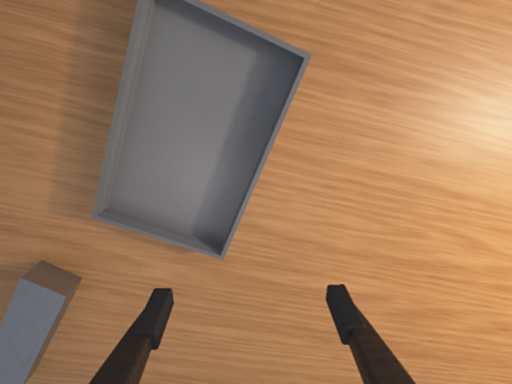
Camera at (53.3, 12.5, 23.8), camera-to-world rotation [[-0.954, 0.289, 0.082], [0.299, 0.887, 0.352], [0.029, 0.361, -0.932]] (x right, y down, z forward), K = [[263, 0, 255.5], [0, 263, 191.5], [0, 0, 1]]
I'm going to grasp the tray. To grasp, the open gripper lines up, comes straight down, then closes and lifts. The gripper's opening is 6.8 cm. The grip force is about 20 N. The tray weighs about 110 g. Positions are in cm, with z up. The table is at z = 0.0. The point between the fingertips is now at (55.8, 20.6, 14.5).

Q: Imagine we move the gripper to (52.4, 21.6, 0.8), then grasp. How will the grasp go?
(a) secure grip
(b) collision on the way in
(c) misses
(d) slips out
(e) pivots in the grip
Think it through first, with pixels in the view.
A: Open fingertips: (250, 186) and (323, 185)
Their height above the table: 0.8 cm
Way in: a finger hits the tray at (245, 196).
Answer: b
